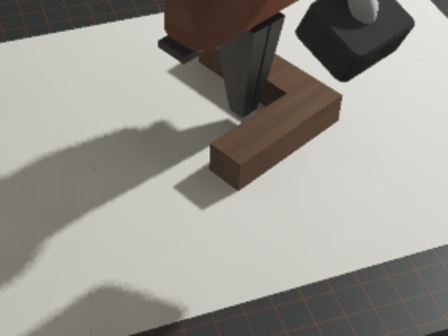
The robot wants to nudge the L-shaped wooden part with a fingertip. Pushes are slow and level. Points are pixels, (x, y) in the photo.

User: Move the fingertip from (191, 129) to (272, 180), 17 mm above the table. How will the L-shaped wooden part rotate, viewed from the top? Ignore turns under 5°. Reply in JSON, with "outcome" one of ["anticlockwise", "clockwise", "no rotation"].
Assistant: {"outcome": "anticlockwise"}
